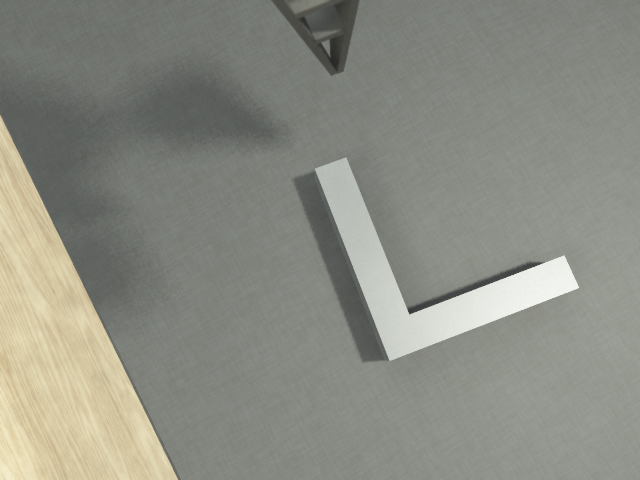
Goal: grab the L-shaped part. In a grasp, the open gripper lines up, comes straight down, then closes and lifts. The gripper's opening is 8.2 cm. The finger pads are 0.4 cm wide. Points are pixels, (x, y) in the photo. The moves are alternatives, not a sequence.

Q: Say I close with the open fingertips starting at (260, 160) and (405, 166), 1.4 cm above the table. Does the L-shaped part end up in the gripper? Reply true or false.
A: false

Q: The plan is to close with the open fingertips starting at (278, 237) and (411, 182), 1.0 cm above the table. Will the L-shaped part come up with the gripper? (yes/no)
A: yes

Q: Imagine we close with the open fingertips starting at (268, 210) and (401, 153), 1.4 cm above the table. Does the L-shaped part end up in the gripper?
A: Yes.

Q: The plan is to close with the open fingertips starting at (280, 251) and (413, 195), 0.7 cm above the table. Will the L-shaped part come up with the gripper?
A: Yes

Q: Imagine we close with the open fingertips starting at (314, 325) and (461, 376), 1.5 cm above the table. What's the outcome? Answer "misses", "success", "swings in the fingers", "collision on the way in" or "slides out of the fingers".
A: slides out of the fingers

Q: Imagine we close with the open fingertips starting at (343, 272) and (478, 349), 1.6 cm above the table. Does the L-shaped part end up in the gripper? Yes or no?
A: No

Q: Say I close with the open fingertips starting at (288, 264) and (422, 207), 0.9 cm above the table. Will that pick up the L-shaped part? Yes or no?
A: Yes

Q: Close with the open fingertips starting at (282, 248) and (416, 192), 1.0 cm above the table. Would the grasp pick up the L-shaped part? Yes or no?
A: Yes

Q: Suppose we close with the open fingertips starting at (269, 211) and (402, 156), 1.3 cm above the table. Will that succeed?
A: Yes.
